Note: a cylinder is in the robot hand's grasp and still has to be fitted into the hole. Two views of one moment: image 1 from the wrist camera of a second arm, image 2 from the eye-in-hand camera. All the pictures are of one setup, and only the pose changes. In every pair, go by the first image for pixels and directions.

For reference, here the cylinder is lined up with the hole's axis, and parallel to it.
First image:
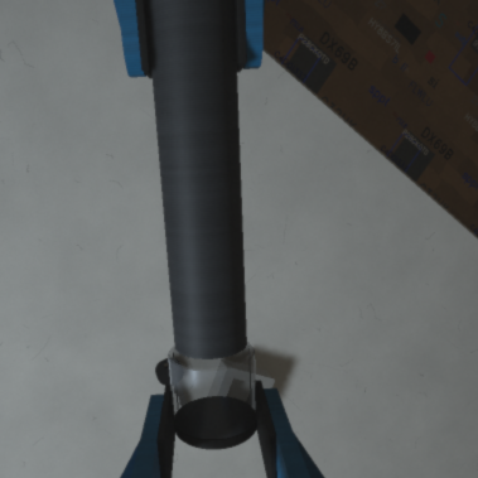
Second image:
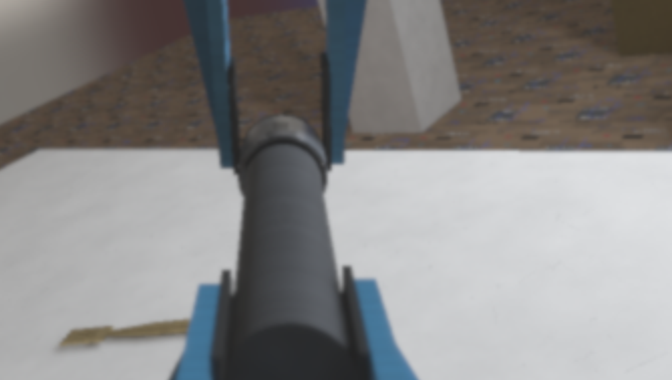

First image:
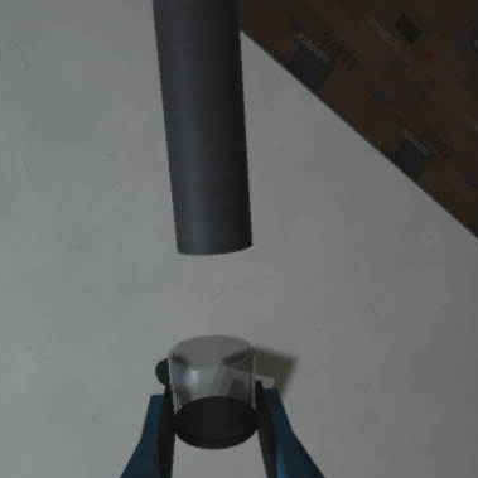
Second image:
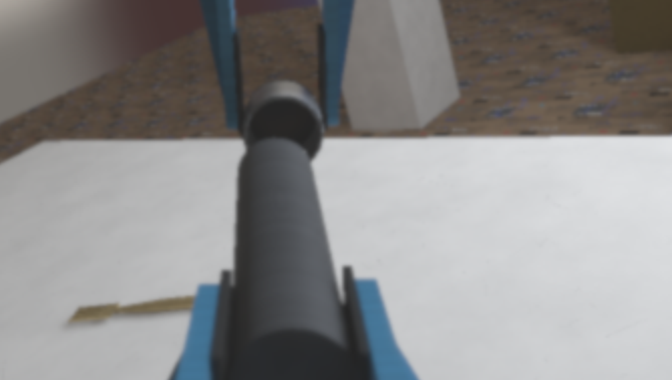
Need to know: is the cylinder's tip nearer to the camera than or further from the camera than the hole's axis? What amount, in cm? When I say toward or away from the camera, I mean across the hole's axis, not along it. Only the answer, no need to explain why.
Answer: further, 0.28 cm
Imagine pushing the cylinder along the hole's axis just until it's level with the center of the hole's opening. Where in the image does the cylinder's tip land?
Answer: (220,346)
